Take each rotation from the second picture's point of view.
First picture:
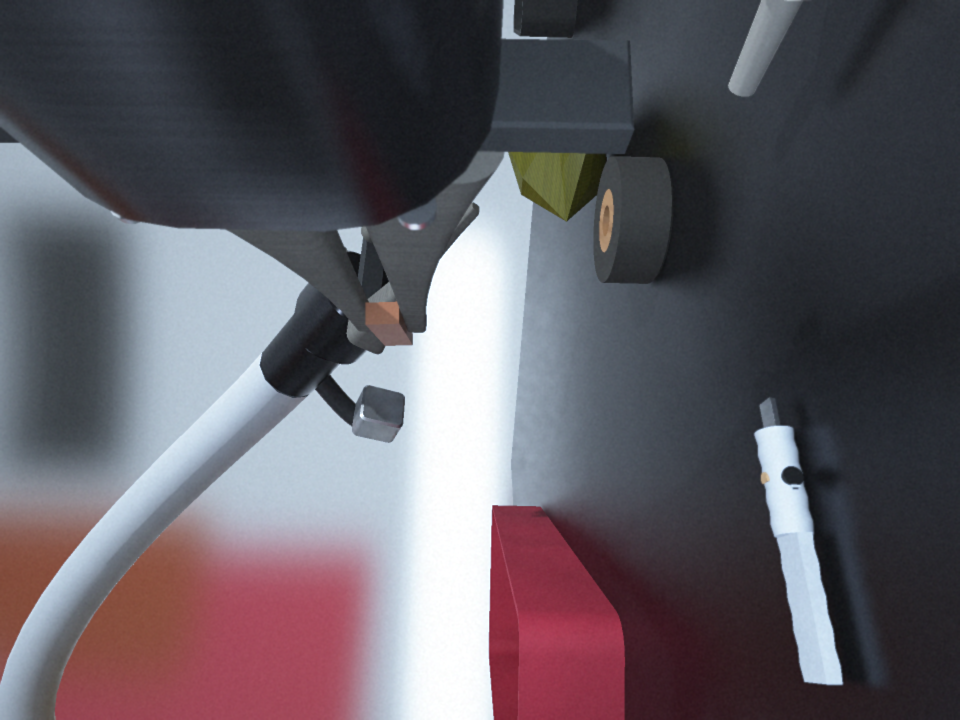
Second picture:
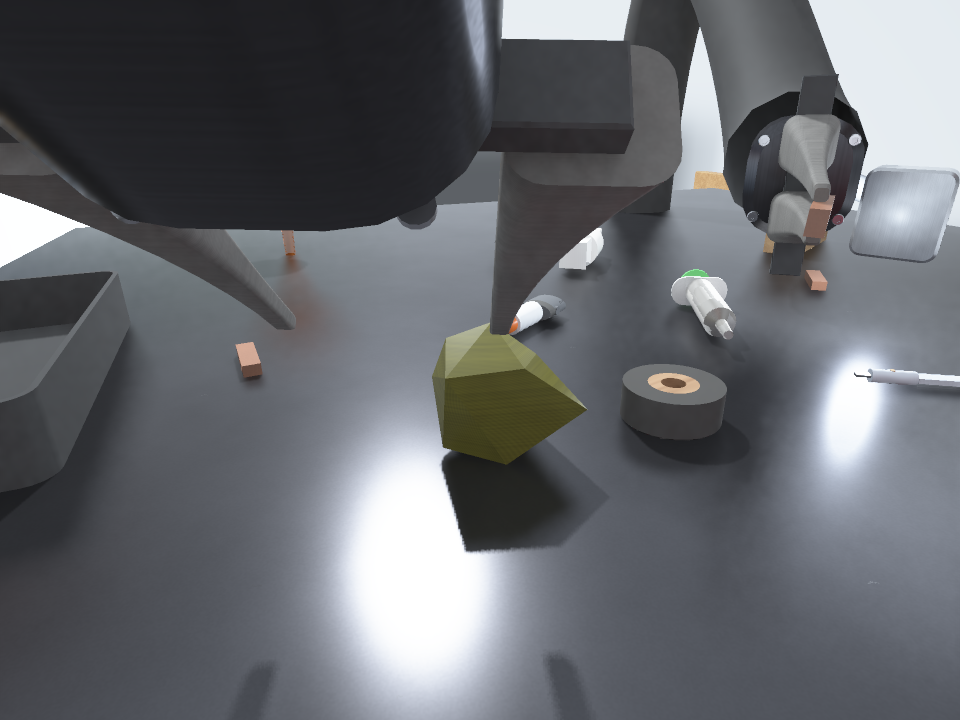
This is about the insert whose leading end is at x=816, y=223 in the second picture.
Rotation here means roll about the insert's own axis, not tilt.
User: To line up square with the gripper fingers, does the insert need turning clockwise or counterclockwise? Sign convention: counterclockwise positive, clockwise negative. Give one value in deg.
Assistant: +3
